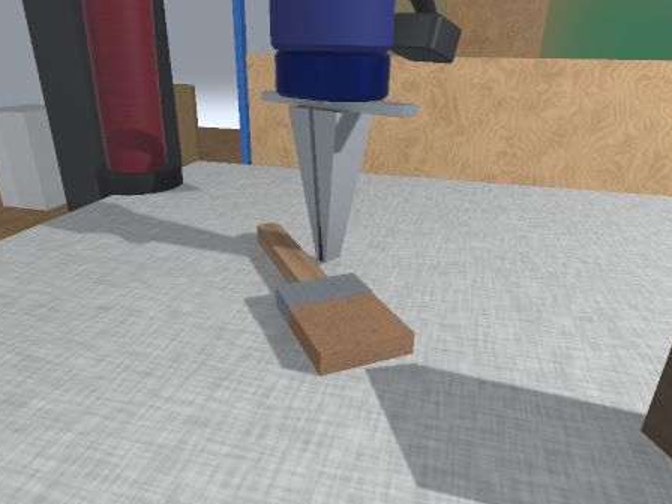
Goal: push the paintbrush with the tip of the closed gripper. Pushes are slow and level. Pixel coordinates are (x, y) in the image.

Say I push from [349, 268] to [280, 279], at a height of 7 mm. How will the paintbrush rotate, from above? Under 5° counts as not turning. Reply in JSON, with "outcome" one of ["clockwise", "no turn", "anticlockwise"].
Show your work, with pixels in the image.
In the image, it goes mostly left.
The center of mass is at [315, 289].
The push's line passes above the center of mass.
Pushing left, above the center of mass, turns it counterclockwise.
Answer: {"outcome": "anticlockwise"}
